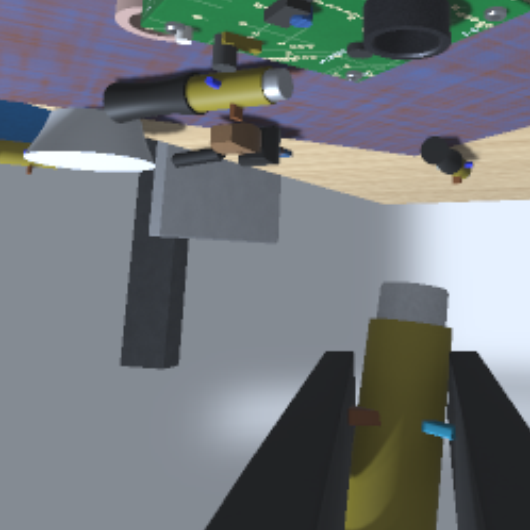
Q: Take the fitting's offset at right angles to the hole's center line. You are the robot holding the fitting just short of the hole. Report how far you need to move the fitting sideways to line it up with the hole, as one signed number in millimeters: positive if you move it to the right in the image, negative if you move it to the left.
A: -1.4 mm
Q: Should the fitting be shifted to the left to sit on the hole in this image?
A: Yes
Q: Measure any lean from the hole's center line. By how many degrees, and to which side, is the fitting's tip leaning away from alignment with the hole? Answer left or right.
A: 6.6 degrees, right
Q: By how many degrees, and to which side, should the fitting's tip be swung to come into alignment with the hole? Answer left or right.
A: 6.6 degrees, left
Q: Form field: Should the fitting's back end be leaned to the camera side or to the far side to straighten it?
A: The back end should be leaned 9.0° to the far side.
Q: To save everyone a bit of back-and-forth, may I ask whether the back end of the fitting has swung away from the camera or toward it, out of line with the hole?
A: Toward
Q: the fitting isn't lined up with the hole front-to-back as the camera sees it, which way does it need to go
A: forward, toward the camera
